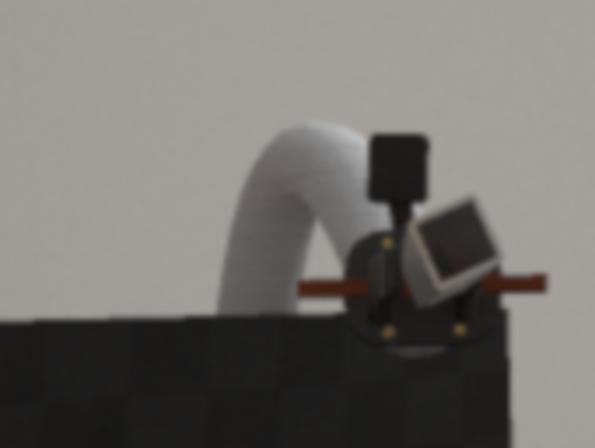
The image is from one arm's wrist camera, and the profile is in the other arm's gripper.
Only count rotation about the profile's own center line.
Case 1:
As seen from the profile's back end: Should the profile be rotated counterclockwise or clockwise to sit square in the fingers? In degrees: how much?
counterclockwise, 23°
